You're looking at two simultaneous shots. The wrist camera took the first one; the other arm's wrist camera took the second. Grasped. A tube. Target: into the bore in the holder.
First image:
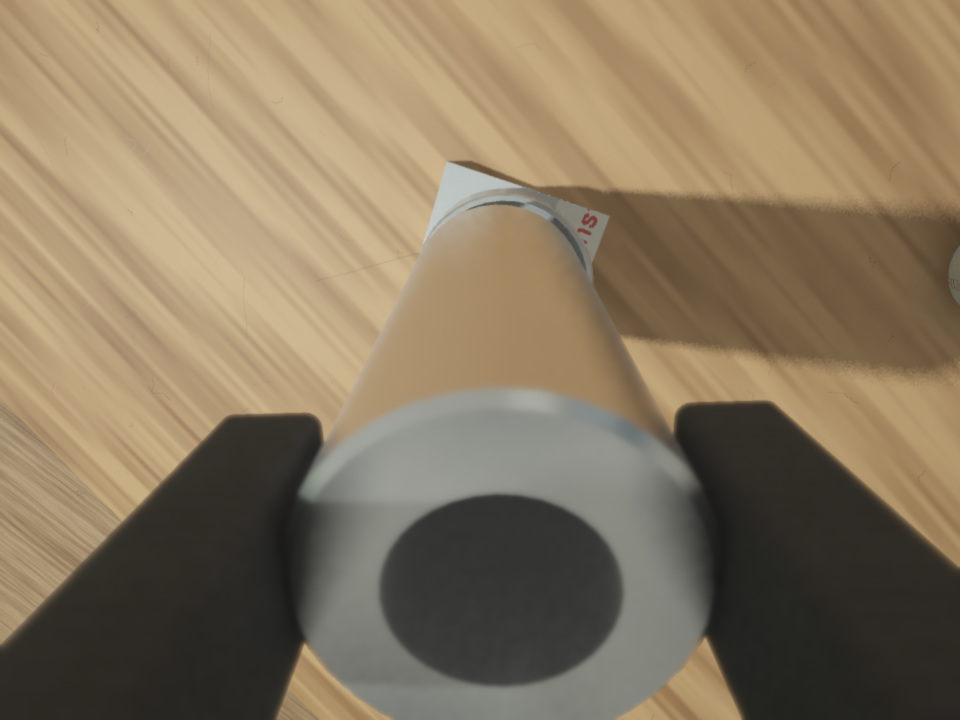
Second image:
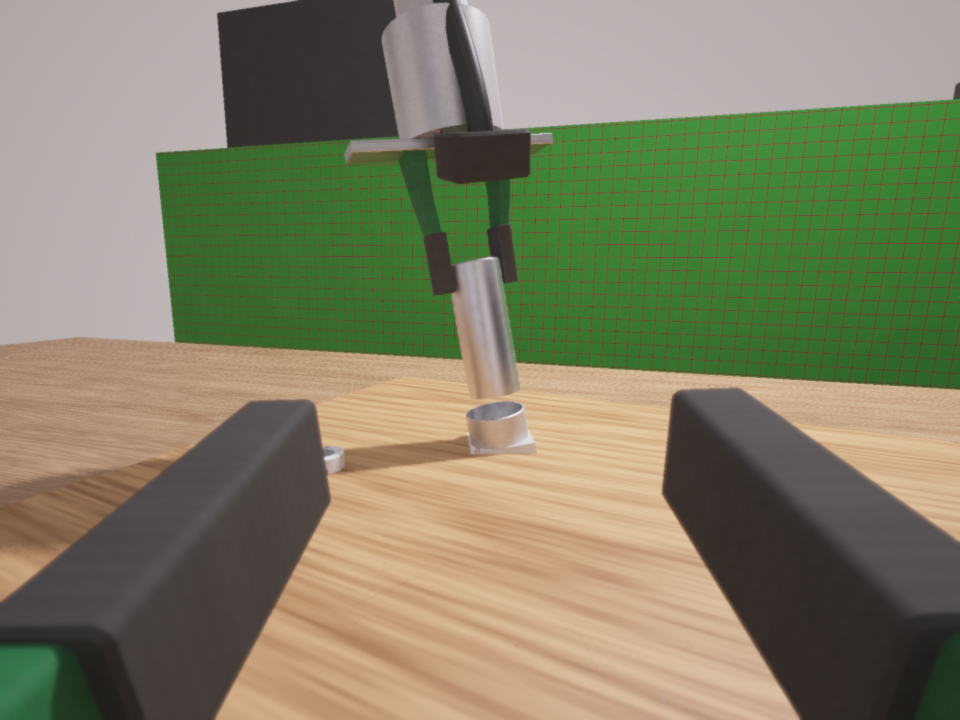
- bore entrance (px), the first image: (503, 286)
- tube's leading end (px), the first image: (497, 291)
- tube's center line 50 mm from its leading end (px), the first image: (498, 398)
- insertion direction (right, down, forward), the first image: [0.01, -0.31, 0.95]
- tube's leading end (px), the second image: (495, 392)
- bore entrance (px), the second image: (494, 410)
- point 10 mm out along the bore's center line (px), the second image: (492, 395)
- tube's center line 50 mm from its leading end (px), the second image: (481, 317)
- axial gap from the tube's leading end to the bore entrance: 12 mm
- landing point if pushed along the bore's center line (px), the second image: (497, 410)
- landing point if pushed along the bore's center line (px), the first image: (496, 279)
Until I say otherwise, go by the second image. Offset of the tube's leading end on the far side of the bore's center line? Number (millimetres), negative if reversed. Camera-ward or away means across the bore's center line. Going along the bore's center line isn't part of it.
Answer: -1
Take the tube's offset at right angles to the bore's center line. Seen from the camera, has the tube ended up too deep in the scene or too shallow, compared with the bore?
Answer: Too shallow
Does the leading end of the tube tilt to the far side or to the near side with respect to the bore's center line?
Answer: near side
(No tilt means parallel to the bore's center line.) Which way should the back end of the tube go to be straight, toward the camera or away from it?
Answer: Toward the camera, by 4°.
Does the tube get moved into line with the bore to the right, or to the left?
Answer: left
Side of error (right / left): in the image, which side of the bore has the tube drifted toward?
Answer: Right
